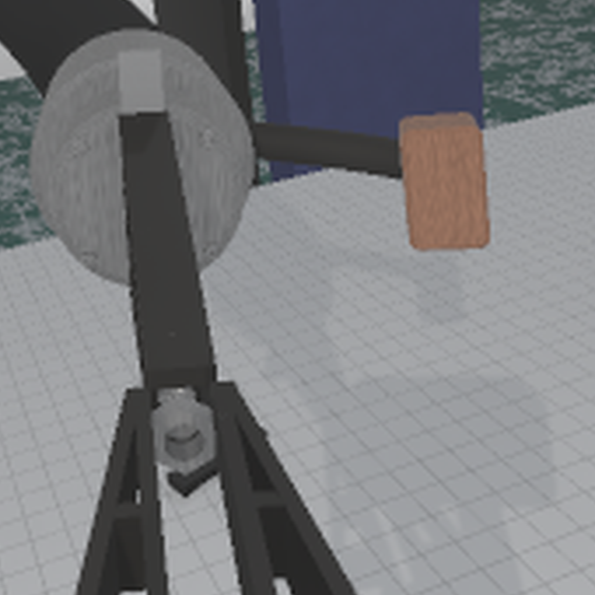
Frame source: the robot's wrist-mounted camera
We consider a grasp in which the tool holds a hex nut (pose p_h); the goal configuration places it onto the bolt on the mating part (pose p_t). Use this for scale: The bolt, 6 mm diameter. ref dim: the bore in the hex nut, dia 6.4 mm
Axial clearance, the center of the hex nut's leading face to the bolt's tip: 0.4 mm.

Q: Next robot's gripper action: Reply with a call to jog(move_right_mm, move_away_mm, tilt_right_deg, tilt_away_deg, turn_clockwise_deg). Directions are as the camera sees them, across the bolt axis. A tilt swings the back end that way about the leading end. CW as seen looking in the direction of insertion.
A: jog(0.0, 0.0, 0, 0, 0)
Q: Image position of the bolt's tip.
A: (181, 423)
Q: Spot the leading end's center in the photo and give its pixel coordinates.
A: (181, 425)
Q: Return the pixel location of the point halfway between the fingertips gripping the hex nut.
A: (181, 416)
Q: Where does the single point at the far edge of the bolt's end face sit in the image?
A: (183, 439)
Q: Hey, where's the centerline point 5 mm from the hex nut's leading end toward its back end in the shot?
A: (184, 442)
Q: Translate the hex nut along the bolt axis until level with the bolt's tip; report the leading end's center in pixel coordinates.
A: (181, 423)
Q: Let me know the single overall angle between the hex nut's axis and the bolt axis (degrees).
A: 0 deg
